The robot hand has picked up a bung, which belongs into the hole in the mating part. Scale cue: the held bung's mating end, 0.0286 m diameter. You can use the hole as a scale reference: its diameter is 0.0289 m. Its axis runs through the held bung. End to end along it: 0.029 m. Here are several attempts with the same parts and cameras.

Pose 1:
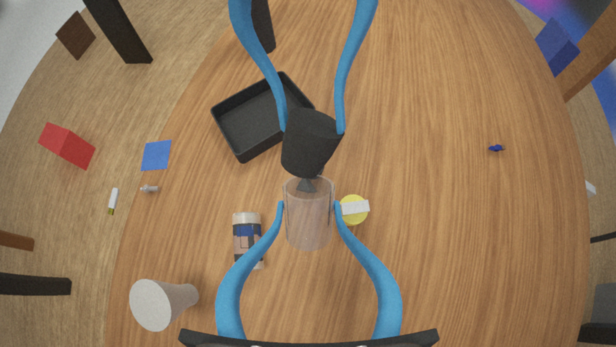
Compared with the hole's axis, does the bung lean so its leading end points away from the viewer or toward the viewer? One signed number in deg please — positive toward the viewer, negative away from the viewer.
-11
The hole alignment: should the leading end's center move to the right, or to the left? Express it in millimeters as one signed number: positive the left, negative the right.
-5
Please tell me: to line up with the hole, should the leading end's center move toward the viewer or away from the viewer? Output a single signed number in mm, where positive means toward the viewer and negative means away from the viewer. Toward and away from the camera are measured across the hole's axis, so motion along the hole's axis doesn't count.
-5

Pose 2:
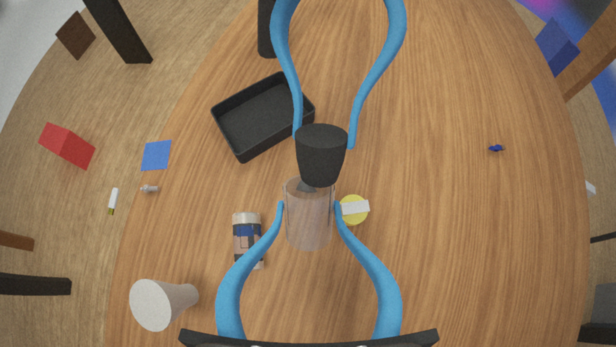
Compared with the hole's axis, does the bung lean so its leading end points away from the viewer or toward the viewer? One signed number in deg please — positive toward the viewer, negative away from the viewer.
-9
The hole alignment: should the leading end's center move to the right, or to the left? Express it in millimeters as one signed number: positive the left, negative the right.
7
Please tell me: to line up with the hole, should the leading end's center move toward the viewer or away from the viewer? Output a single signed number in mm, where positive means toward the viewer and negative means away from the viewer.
2

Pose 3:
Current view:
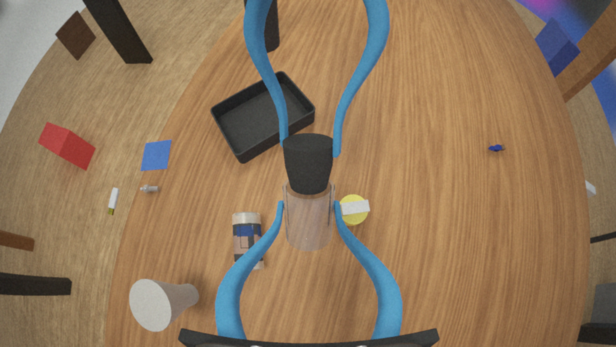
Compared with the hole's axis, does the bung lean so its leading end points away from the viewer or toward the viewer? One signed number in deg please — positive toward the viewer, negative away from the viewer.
0
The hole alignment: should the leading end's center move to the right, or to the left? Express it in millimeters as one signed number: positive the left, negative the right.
0
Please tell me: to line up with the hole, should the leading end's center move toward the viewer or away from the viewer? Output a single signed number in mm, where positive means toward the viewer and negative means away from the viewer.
0

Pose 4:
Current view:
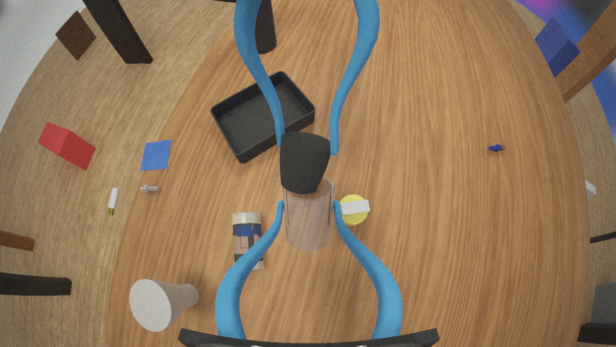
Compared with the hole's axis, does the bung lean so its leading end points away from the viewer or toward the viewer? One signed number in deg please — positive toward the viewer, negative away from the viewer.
0
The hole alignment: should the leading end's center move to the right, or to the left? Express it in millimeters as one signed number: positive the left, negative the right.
-6
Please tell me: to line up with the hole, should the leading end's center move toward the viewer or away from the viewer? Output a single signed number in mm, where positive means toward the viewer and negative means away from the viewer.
-1

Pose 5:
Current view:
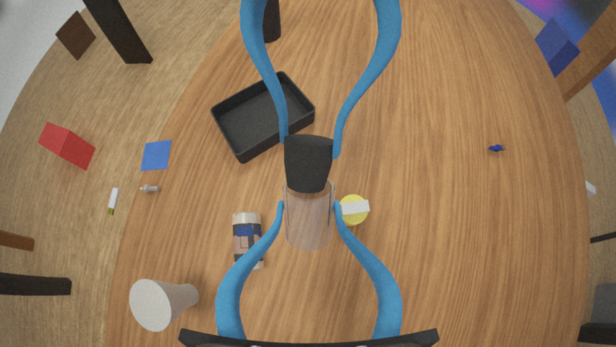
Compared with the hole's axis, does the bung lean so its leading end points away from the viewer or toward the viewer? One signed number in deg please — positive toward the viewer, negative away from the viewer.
8
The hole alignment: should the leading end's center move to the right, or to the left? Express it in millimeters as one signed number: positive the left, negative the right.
-2
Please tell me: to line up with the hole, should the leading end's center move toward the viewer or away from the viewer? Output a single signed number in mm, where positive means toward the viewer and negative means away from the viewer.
-2

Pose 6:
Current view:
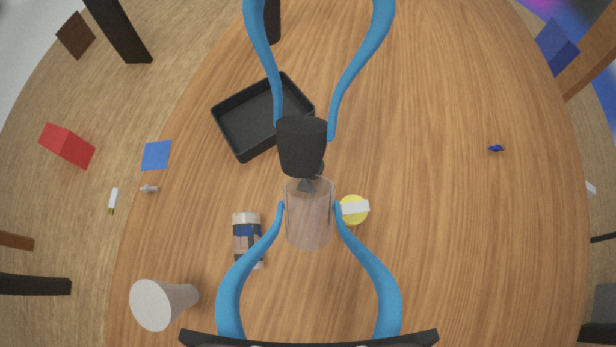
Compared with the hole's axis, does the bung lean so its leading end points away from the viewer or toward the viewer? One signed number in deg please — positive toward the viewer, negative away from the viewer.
-5
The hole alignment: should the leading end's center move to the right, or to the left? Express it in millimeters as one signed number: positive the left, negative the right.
-5
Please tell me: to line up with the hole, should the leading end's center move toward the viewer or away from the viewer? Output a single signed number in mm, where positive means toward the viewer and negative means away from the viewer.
2

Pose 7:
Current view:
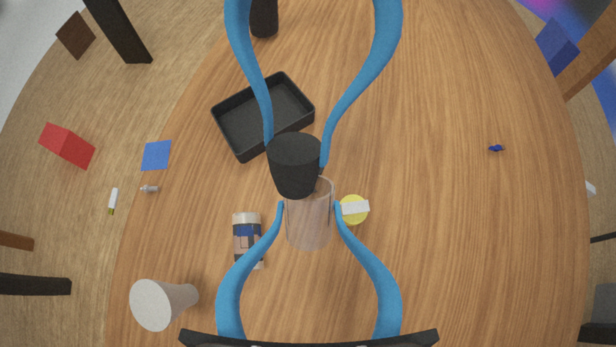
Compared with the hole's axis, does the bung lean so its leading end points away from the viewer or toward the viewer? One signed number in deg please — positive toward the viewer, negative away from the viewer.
-14
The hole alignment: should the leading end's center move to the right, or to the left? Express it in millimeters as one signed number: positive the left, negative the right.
-8
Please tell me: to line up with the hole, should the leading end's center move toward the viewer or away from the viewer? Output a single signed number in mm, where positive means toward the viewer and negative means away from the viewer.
-4

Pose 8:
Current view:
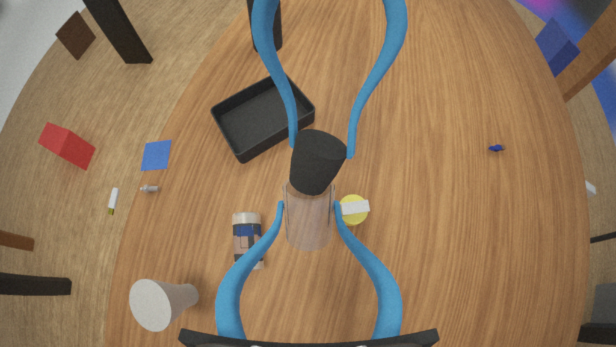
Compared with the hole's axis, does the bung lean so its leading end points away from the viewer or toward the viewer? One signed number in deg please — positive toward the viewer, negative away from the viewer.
-8
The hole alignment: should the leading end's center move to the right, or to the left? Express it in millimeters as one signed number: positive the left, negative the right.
-1
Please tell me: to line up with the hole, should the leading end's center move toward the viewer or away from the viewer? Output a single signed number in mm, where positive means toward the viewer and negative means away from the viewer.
-2
